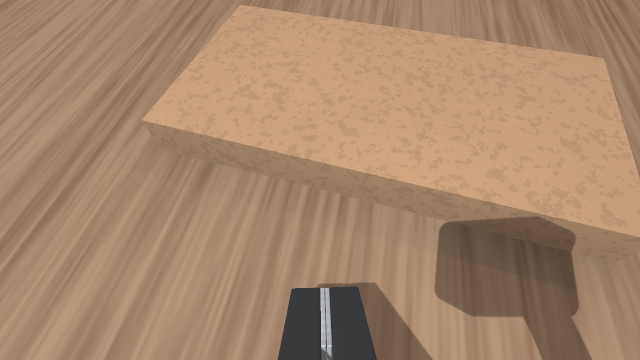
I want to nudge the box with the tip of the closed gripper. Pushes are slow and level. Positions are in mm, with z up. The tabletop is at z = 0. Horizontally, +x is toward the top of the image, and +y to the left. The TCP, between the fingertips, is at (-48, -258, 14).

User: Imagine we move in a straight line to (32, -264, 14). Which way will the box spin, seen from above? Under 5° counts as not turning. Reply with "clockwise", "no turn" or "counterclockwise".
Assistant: clockwise
